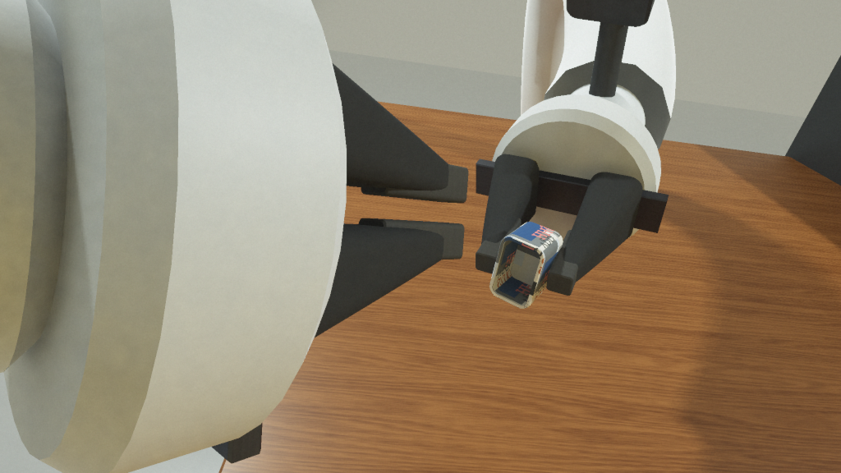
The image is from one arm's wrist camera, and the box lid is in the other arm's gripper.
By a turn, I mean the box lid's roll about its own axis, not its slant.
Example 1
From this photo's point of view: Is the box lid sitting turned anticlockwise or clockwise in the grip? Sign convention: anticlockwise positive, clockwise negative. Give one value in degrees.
-6.4

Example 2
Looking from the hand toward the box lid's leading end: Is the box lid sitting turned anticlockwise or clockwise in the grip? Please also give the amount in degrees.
Anticlockwise, 6.4°
